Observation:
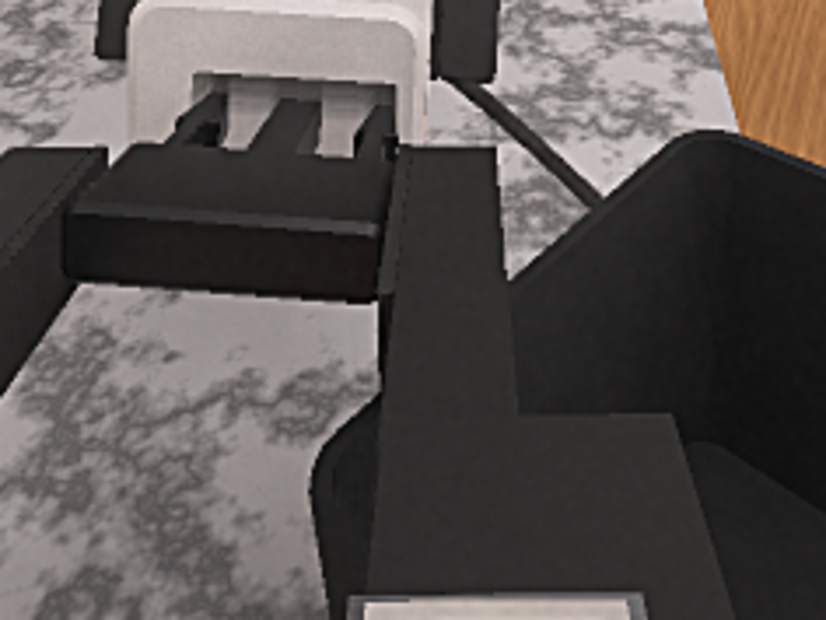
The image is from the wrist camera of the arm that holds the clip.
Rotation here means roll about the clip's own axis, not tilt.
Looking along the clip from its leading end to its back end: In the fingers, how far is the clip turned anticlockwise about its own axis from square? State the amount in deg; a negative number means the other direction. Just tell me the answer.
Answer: +4

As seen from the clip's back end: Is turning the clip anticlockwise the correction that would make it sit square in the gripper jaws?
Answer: yes

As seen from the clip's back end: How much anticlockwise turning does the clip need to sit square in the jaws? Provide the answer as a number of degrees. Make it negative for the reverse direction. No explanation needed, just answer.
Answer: +4

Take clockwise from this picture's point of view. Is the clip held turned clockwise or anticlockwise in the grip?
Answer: clockwise
